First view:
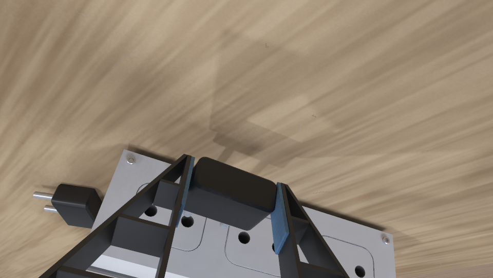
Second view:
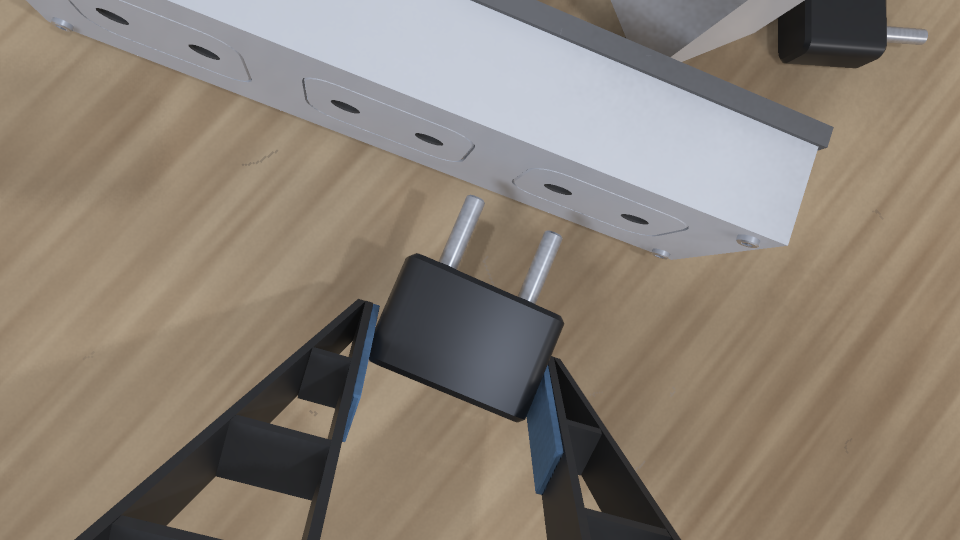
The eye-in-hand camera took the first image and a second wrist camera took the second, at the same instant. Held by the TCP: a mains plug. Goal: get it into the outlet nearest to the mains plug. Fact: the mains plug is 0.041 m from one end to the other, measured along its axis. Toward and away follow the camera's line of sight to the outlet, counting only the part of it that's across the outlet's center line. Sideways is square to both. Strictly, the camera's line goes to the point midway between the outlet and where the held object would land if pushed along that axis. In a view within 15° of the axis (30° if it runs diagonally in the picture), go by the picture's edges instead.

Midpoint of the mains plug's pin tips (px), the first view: (205, 219)
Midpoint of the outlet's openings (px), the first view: (169, 215)
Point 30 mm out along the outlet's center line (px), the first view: (182, 190)
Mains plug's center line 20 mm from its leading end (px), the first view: (220, 203)
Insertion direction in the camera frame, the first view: [-0.34, 0.53, 0.78]
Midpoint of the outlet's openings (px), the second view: (596, 204)
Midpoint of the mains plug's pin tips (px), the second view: (515, 215)
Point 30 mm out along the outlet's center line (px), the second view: (554, 331)
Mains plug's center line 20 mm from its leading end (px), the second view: (480, 299)
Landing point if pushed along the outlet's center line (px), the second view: (529, 177)
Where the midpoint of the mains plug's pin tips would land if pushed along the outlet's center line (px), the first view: (200, 225)
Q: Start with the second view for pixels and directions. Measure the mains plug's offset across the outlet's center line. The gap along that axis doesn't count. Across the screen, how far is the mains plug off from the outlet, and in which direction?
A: 16.1 mm to the left
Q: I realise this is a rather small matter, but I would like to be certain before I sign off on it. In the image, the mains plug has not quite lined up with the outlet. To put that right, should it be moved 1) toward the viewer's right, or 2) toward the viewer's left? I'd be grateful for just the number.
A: 1
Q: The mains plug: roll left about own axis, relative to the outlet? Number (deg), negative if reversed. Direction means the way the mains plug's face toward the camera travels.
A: 0
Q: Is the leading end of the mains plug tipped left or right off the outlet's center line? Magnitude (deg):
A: 4° right
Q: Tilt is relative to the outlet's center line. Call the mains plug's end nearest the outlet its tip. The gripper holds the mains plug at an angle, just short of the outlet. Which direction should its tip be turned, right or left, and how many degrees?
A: Left, 4 degrees
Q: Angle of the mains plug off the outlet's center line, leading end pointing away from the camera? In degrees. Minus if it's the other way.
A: 0
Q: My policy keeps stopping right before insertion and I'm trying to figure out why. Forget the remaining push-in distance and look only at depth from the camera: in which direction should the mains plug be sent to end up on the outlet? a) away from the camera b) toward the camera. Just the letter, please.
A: a
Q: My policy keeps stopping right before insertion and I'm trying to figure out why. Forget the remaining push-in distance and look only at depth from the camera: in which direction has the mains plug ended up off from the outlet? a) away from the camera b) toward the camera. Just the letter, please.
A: b
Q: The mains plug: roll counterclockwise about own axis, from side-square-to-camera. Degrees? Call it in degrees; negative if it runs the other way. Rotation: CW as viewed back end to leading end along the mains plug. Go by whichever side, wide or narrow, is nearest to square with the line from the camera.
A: -9
